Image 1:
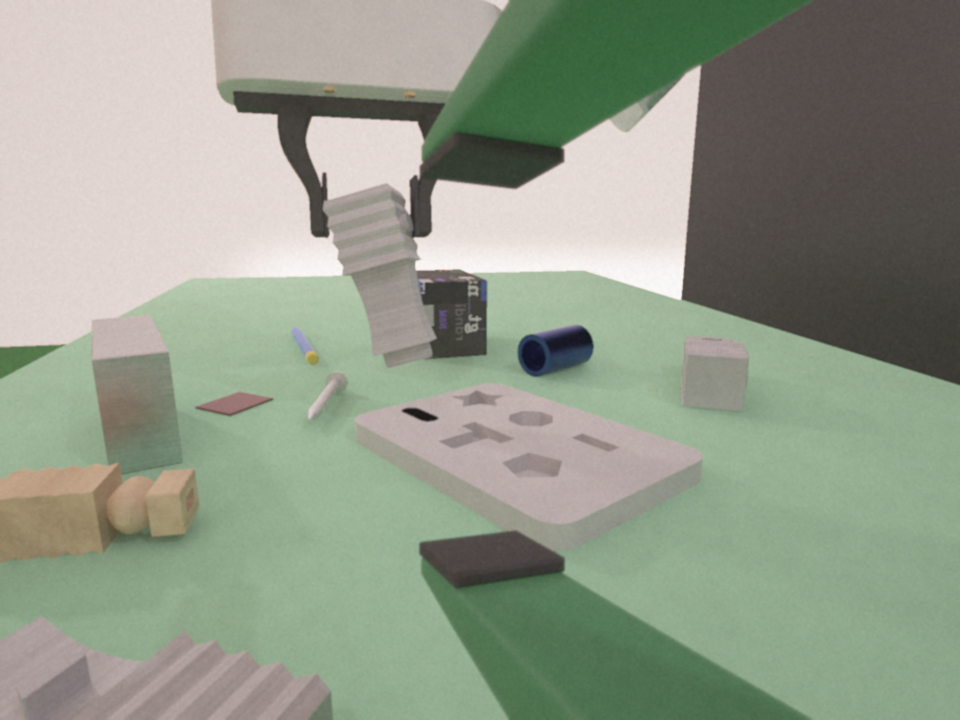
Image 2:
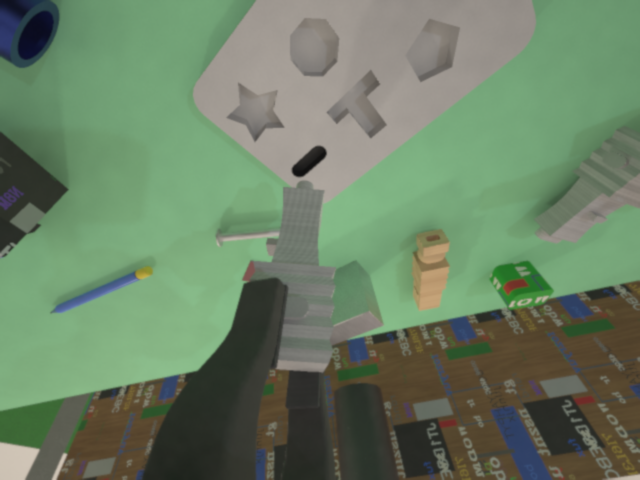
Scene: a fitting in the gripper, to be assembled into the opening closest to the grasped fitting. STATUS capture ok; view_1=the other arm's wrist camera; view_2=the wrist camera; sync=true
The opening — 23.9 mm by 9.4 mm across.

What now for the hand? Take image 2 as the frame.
Swing the fitting's rear end 10.0° right and 14.7° toward the camera, pivoting on its leading end. Twist it 45.3° clockwise, as seen from its rear end. Shift the fitting 4.1 mm right and 4.4 mm toward the camera. Then guide it straight in.

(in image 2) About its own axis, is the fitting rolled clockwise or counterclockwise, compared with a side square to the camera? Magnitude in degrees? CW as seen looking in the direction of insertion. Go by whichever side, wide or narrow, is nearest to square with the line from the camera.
3.7° counterclockwise

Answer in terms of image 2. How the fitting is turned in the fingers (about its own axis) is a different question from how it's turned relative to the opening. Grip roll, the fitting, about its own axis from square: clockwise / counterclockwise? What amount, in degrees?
21.2° clockwise
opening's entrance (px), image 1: (419, 414)
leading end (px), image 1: (409, 362)
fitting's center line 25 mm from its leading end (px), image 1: (395, 311)
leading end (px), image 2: (305, 195)
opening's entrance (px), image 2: (308, 162)
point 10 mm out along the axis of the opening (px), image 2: (310, 171)
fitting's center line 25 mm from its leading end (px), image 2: (300, 237)
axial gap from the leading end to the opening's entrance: 24.7 mm
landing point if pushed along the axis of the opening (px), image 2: (302, 169)
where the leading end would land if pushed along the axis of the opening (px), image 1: (411, 411)

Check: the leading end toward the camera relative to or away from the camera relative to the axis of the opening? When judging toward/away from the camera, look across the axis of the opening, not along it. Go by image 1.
away

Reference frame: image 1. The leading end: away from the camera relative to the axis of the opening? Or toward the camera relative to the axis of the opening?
away

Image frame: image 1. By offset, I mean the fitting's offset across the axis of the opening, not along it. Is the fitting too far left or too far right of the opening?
left

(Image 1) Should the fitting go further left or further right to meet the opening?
right
